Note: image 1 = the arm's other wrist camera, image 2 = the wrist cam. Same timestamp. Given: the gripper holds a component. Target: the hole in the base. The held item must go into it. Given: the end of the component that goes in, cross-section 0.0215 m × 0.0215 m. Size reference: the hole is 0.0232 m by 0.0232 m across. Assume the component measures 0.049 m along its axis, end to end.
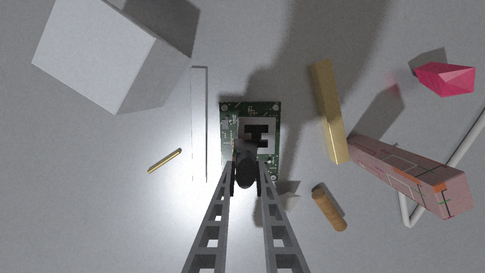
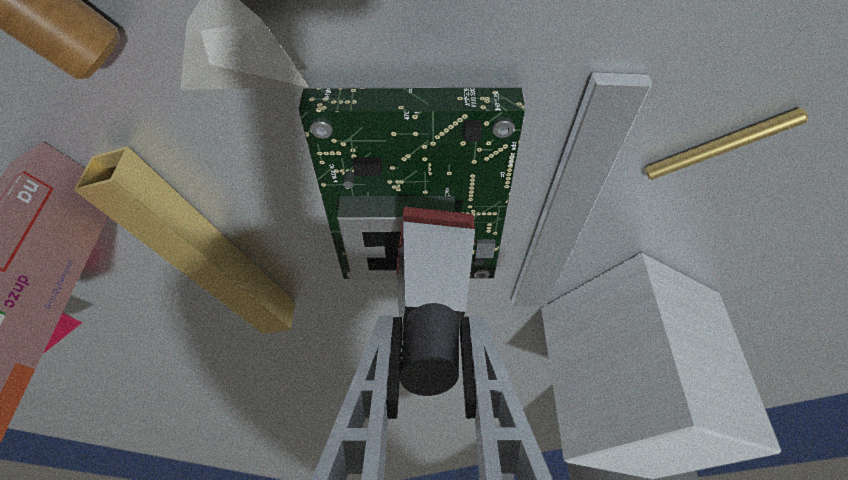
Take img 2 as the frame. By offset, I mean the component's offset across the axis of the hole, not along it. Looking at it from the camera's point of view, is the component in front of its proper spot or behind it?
front

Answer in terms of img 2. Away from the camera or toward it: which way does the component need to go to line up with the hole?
away

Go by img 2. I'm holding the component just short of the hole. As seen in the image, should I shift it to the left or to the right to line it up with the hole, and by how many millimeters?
To the left, 12 mm

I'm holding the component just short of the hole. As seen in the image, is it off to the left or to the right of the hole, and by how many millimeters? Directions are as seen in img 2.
To the right, 12 mm

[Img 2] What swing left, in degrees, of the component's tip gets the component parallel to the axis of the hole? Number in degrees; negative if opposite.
2

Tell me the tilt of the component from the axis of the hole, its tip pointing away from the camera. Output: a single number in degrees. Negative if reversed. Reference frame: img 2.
2

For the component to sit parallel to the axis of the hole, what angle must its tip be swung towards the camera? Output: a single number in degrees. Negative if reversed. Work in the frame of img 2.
2

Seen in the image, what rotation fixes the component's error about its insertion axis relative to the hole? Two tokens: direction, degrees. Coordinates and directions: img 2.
anticlockwise 7

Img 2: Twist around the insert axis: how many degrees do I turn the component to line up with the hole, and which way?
7°, counterclockwise

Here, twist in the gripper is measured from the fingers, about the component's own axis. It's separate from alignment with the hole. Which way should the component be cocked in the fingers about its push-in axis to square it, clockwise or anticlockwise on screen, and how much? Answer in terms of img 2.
anticlockwise, 7°

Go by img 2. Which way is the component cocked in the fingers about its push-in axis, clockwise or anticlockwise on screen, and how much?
clockwise, 7°
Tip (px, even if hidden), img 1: [244, 149]
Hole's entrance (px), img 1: [256, 136]
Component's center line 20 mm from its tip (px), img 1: [244, 157]
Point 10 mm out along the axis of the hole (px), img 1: [256, 138]
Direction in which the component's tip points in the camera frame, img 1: [-0.04, -0.27, 0.96]
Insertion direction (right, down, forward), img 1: [0.00, -0.23, 0.97]
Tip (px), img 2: [434, 231]
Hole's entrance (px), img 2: [399, 252]
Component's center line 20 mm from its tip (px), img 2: [432, 283]
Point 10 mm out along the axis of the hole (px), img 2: [398, 276]
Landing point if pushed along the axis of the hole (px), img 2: [434, 228]
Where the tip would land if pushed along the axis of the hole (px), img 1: [244, 149]
